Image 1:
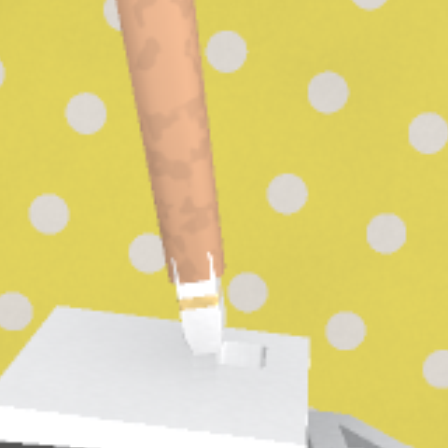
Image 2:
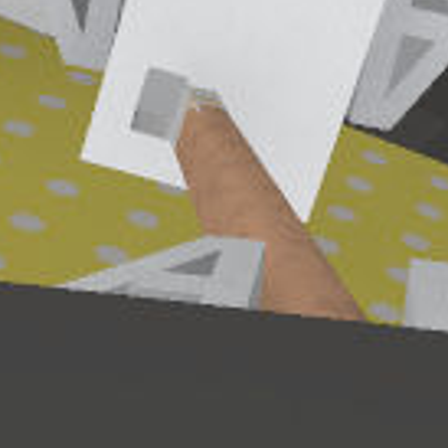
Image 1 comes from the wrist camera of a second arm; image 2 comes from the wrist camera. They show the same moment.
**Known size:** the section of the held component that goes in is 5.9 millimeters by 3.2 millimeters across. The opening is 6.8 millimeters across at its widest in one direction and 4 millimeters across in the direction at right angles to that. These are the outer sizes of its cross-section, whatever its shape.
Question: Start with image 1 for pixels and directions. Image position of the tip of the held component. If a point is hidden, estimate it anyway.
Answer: (208, 346)

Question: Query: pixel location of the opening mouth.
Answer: (241, 354)

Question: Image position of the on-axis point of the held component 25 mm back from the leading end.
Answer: (162, 45)

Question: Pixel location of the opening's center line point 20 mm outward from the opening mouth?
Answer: (270, 117)

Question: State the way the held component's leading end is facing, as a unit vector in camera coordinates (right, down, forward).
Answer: [0.14, 0.96, 0.24]

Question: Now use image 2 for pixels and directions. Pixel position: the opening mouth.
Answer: (159, 104)

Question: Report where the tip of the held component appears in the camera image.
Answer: (189, 109)

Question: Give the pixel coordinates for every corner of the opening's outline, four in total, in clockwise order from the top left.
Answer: (148, 65), (189, 78), (170, 141), (129, 129)

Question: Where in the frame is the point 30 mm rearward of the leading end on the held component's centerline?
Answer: (265, 260)

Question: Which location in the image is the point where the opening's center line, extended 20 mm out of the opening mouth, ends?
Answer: (144, 182)

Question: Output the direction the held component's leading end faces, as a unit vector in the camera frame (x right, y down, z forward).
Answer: [-0.35, -0.44, 0.83]

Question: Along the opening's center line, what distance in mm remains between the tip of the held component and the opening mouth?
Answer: 0.5 mm

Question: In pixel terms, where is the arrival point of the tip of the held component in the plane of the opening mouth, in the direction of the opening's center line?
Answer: (189, 107)

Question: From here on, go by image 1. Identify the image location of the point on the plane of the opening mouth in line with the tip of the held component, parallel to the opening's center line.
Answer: (208, 351)

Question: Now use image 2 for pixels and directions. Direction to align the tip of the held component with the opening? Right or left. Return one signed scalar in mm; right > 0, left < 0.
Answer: -2.9

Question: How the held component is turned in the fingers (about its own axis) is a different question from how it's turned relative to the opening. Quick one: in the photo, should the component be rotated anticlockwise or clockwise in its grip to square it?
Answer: It should be rotated anticlockwise in its grip.

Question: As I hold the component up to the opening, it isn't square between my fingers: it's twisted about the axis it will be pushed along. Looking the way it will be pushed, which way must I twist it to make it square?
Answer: Counterclockwise

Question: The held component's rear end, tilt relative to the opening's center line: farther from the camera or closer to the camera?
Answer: farther

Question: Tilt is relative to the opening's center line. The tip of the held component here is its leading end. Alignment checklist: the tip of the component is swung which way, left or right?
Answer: left

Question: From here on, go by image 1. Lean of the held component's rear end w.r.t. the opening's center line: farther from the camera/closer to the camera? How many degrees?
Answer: farther, 0.9°

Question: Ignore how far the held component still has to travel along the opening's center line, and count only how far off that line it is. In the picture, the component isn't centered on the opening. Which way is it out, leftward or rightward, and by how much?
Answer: Leftward, 2.8 mm
